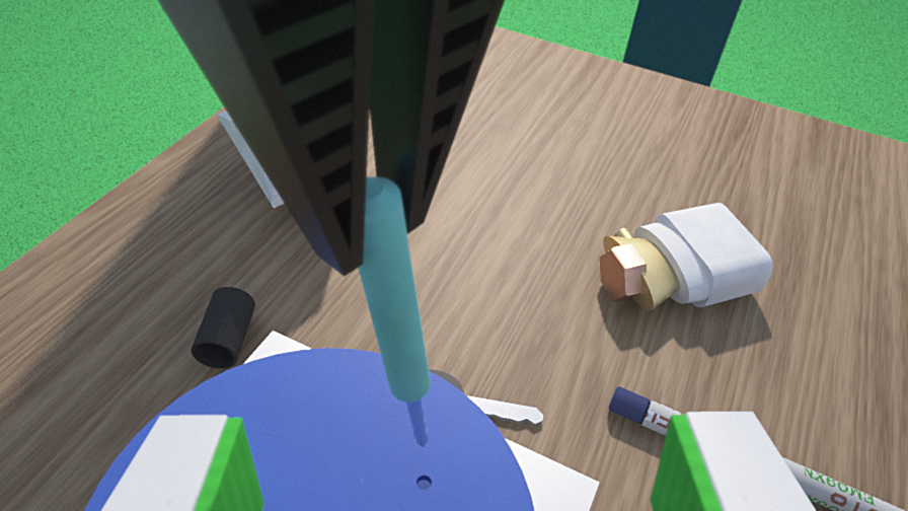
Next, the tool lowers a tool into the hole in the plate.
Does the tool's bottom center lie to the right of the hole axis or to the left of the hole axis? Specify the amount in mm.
left, 0.6 mm
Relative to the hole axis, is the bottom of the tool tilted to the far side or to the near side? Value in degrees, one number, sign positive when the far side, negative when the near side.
7
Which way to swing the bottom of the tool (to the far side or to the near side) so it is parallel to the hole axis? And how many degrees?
near side, 7°
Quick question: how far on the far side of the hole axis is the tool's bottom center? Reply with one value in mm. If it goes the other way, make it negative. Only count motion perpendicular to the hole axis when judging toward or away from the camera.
1.3
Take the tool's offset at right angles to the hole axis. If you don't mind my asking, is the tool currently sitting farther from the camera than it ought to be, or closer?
farther
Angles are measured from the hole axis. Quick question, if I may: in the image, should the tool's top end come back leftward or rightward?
It should come back 6° rightward.
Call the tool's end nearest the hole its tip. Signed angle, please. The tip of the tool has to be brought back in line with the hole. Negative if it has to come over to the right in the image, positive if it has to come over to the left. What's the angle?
6°
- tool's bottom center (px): [423, 446]
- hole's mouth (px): [424, 482]
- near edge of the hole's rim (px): [423, 489]
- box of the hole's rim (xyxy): [416, 475, 431, 489]
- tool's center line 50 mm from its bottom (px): [395, 314]
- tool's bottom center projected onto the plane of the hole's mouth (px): [421, 476]
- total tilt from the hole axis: 9°
